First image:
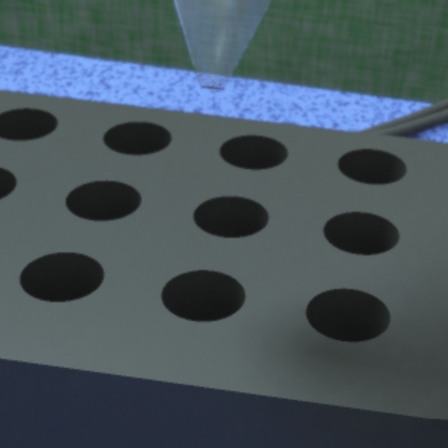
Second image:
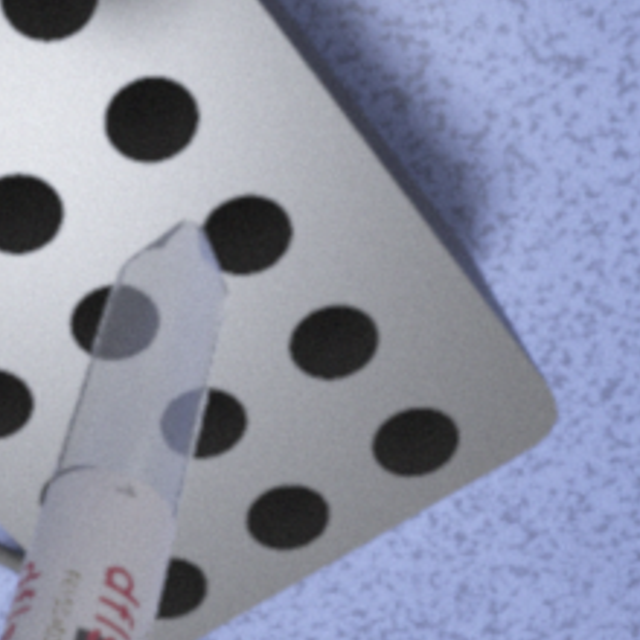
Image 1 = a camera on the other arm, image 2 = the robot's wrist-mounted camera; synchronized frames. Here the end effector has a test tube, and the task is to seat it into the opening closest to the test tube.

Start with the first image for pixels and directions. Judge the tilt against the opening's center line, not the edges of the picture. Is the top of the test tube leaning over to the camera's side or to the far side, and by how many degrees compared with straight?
To the far side, 19 degrees.
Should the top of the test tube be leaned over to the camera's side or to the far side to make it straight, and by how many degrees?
To the camera's side, 19 degrees.
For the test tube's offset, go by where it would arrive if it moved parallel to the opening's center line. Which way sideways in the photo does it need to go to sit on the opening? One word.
left
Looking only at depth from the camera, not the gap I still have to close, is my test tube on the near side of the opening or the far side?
It's on the near side.
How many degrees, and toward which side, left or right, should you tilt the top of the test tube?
6 degrees, left
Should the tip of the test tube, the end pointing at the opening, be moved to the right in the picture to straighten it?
Yes
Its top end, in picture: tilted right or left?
right
